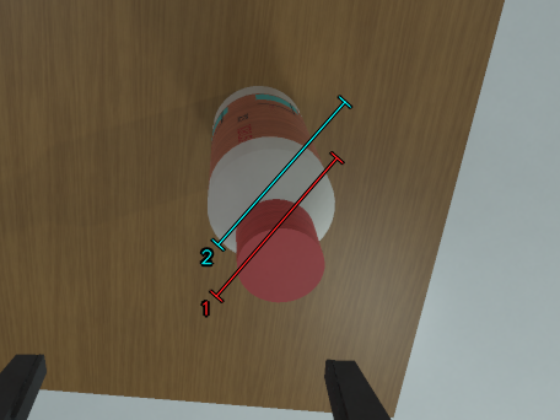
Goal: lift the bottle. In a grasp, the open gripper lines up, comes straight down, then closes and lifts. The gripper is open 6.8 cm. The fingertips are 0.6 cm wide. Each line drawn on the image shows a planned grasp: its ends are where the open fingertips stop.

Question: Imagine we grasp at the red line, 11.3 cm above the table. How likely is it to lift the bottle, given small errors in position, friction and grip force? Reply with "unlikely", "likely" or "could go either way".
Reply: likely
